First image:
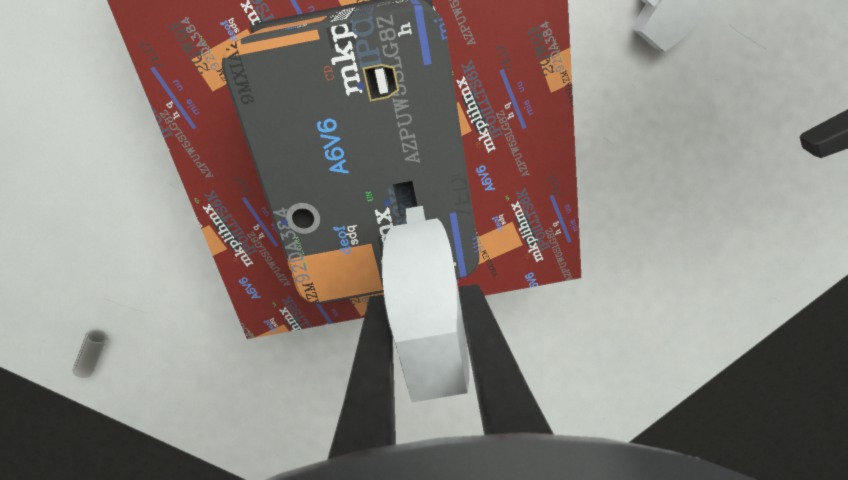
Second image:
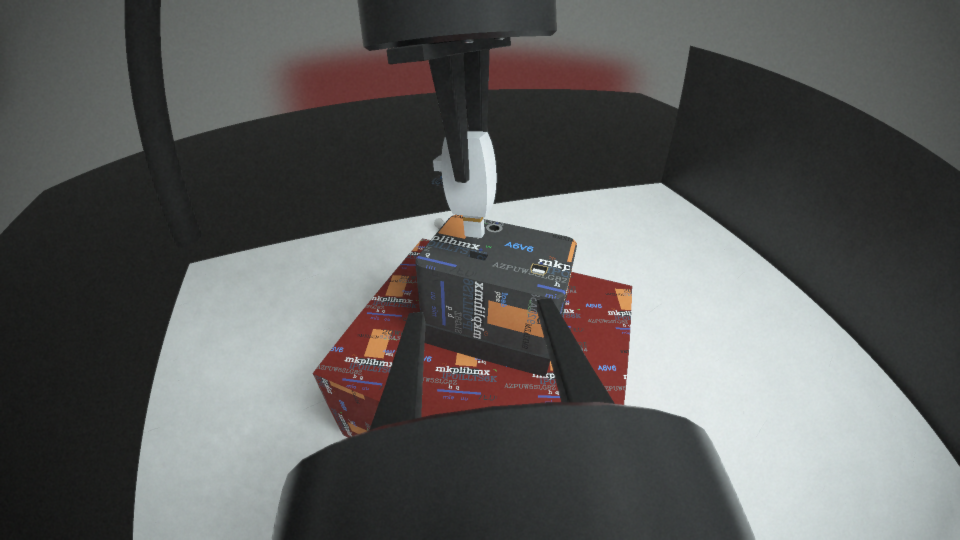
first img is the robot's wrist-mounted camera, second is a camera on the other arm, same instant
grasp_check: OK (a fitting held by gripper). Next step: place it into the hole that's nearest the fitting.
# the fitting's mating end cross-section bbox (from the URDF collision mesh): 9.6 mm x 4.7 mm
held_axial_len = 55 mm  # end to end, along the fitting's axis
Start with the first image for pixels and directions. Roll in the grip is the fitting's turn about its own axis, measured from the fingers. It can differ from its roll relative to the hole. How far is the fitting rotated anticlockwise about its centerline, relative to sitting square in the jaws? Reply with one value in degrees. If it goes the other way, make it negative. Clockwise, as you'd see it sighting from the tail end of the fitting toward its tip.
5
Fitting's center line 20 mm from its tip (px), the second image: x=471, y=201
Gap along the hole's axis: 14.7 mm
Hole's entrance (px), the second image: x=477, y=255
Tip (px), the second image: x=474, y=235
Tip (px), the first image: x=417, y=221
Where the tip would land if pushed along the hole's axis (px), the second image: x=474, y=257
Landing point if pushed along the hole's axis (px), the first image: x=414, y=200
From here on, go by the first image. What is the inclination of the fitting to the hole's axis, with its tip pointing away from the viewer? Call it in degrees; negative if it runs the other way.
-6
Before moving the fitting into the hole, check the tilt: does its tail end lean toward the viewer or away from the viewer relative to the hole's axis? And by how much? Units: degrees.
Away, 6 degrees
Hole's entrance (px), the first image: x=406, y=199
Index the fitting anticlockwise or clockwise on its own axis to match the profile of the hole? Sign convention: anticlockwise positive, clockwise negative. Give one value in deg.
0
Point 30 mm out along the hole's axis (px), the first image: x=409, y=245
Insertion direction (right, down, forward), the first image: [-0.06, -0.45, 0.89]
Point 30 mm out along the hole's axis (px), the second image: x=479, y=208
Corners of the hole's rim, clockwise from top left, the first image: x=392, y=184, x=412, y=180, x=419, y=213, x=399, y=217
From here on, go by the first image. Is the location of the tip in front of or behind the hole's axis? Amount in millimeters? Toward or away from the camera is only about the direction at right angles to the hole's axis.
Behind, 0.8 mm
